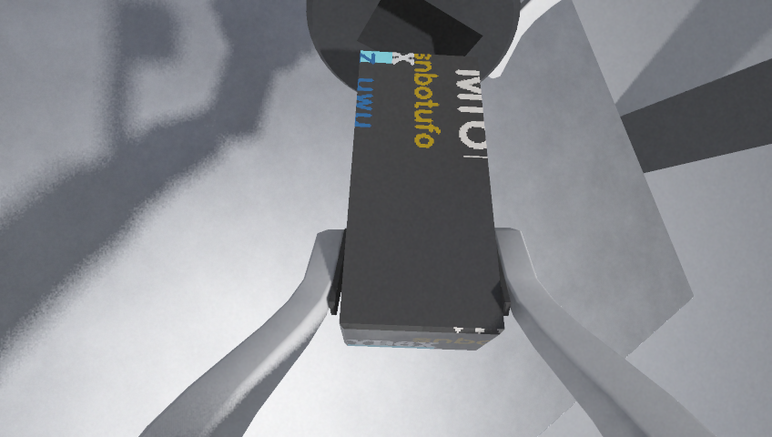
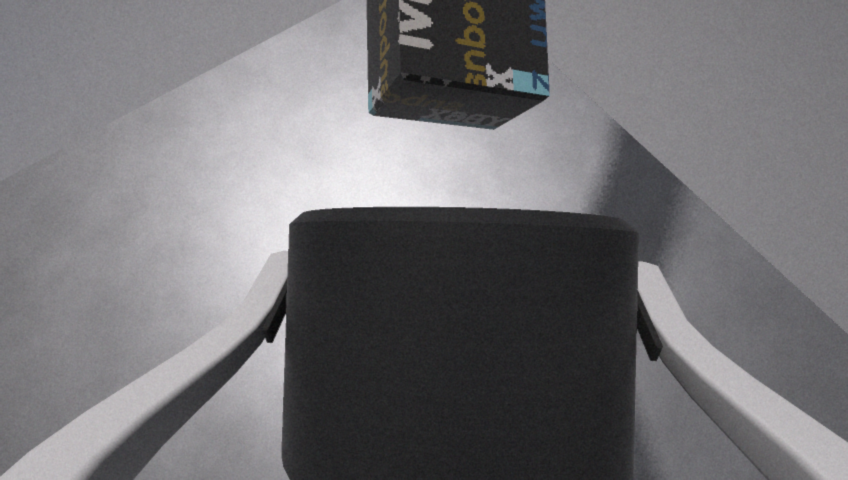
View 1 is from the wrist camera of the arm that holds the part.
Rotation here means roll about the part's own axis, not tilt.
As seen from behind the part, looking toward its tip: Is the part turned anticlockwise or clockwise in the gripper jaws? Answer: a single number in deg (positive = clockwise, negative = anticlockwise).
7
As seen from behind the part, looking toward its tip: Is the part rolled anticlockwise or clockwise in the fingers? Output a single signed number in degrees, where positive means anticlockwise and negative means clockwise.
-7
